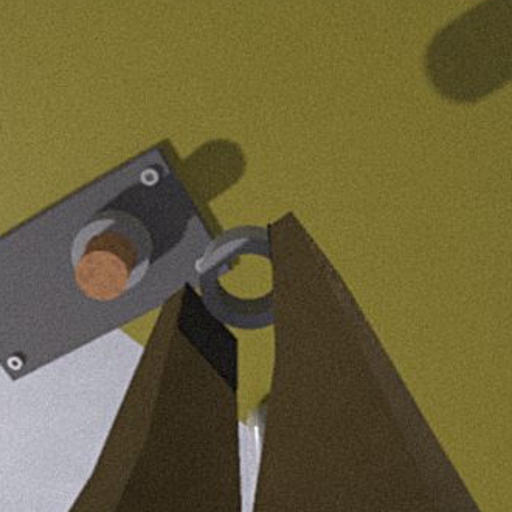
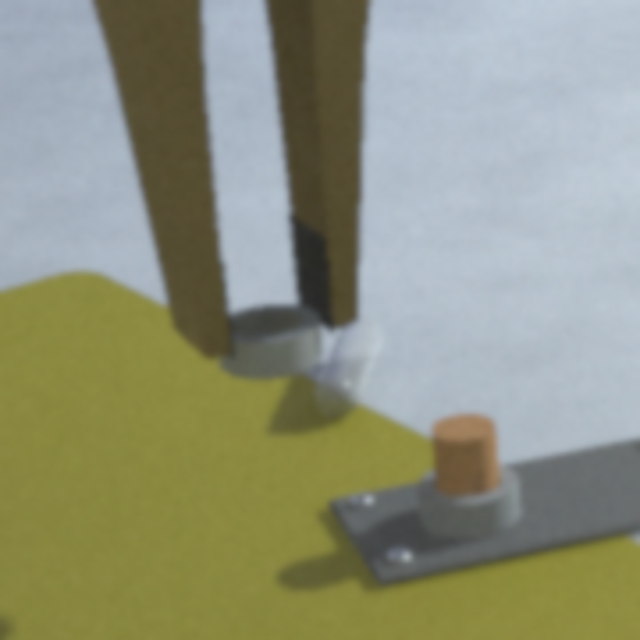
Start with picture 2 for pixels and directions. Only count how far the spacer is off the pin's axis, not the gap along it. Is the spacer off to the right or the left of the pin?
It's off to the left.
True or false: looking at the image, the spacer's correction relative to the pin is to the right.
True
